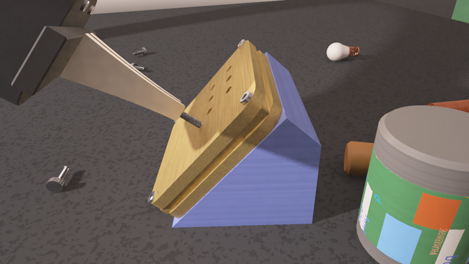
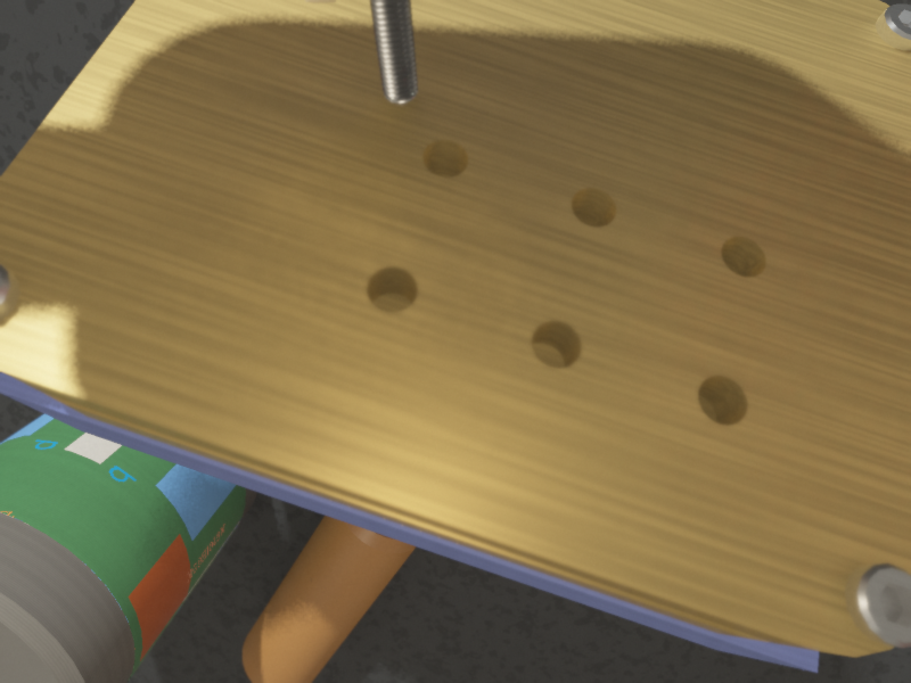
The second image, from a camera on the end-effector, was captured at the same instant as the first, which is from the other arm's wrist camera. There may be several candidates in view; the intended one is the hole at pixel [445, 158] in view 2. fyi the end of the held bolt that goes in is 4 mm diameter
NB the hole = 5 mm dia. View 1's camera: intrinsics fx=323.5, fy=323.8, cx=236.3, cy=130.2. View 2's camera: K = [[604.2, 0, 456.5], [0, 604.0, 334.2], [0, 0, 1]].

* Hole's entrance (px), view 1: (209, 111)
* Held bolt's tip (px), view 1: (200, 125)
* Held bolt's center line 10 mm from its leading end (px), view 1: (185, 116)
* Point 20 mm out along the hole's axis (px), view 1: (179, 89)
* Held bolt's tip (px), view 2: (400, 91)
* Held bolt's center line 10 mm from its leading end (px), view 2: (391, 9)
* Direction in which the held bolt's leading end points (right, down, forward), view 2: [0.01, 0.44, 0.90]
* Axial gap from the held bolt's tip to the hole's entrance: 0.4 mm
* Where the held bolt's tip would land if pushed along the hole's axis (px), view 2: (400, 94)
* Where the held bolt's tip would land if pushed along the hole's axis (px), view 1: (201, 125)

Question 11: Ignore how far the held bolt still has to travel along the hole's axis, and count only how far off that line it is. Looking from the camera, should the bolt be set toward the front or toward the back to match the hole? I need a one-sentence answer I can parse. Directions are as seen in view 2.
It should be set toward the front.

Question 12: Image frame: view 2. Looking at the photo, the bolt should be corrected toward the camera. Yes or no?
Yes

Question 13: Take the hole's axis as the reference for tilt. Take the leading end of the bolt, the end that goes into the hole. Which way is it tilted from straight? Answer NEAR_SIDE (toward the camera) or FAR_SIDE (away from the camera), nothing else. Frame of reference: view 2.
NEAR_SIDE

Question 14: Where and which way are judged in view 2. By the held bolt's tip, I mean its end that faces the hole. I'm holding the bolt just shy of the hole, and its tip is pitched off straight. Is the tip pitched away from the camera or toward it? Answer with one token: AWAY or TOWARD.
TOWARD

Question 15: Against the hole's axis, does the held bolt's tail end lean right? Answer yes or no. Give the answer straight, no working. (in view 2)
No

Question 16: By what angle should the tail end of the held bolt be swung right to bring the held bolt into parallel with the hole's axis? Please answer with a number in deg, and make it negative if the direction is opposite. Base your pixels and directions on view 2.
6

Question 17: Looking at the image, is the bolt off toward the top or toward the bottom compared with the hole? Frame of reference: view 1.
It's off toward the bottom of the image.

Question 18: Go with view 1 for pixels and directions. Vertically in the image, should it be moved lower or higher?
Higher
